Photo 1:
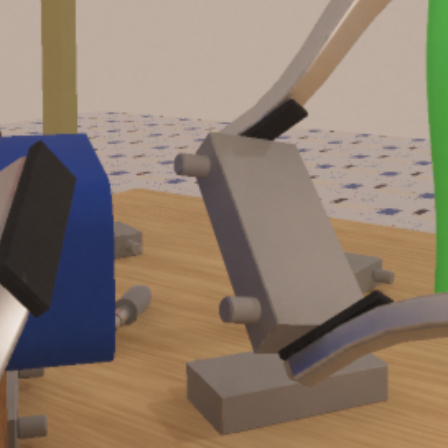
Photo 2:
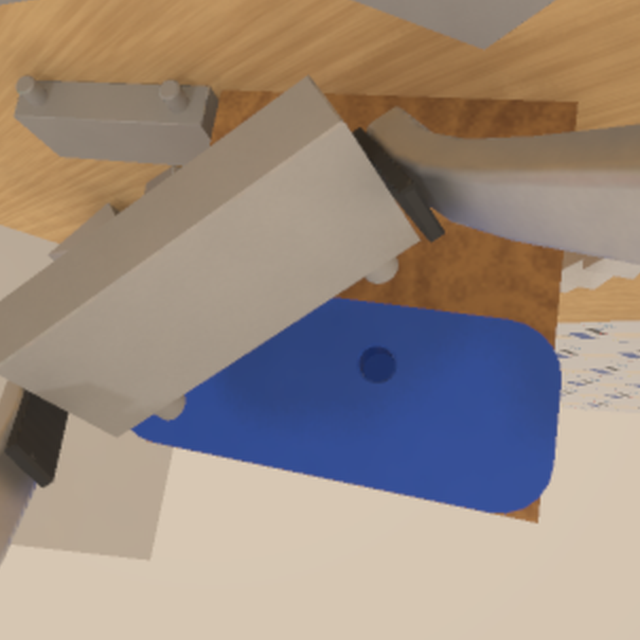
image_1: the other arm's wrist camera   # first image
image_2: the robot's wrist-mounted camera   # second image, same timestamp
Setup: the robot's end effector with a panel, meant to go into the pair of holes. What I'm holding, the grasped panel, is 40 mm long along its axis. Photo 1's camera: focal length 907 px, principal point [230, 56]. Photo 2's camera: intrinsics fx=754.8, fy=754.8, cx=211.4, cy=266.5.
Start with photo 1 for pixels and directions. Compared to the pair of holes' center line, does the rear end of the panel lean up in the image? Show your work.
Leading end at [199, 231]
30 mm back along its center line: [293, 239]
If it were straight, that would be at [310, 224]
The difference has a component of 13.7 px down in the image
At about 3.79 px/mm, that's 13.7 / 3.79 = 3.6 mm
Its rear end leans asin(3.6 / 30) = 7° that way, so its leading end points up in the image
So: no
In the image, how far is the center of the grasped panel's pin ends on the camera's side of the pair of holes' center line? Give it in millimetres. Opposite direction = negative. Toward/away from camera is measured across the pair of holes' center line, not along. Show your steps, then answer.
Photo 1: leading end at [199, 231], pair of holes at [93, 240]
Photo 2: leading end at [274, 339], pair of holes at [269, 347]
Let g be the gap along the axis, d the offset away from photo 1's camera, and s the offset downward in photo 1
s ≈ -0.6 mm
In photo 1 it looks 27.1 mm out along the axis: 1.0 g - 0.07 d = 27.1
In photo 2 it looks 0.2 mm out along the axis: 0.29 g + 0.93 d + 0.24 s = 0.2
Solving: g = 26.5 mm, d = -7.9 mm
So: 7.9
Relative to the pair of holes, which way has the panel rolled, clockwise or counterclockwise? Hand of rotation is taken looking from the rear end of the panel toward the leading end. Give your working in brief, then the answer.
Across its leading end, its midline runs from [175, 155] to [227, 320]
Matched to the pair of holes, that would run from [155, 209] to [253, 258]
So it's rolled about 39° counterclockwise
So: counterclockwise
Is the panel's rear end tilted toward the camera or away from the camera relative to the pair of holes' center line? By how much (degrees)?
20° away
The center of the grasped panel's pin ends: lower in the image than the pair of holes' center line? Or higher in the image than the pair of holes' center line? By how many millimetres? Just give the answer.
0.6 mm higher
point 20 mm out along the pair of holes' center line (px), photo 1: [169, 235]
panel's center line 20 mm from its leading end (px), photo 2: [217, 288]
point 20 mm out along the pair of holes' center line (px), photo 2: [246, 328]
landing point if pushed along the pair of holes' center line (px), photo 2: [301, 363]
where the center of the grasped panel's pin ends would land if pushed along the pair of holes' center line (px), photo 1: [95, 238]
